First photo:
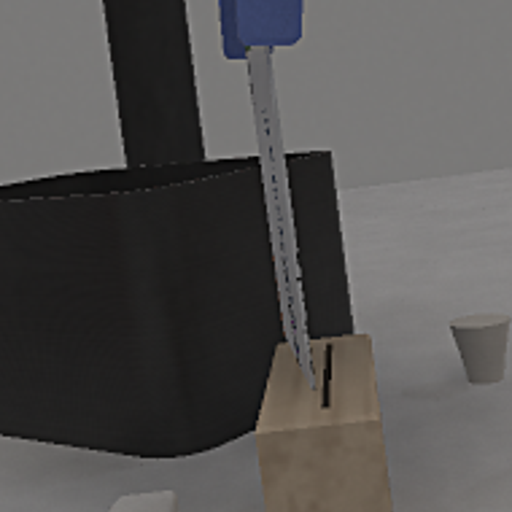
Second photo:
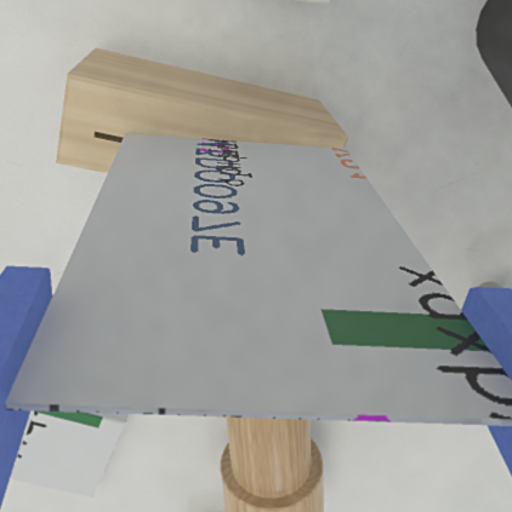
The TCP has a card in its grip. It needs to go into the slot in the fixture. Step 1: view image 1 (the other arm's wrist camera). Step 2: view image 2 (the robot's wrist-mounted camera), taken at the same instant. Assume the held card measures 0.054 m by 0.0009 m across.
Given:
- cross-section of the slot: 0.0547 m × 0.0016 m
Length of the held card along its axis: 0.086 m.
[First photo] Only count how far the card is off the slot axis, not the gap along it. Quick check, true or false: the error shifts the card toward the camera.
False

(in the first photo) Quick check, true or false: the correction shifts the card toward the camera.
True

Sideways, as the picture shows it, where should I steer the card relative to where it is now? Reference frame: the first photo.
Further right

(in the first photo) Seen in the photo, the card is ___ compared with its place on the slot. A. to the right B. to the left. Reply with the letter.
B

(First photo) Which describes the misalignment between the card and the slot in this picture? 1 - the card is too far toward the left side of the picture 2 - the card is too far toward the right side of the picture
1
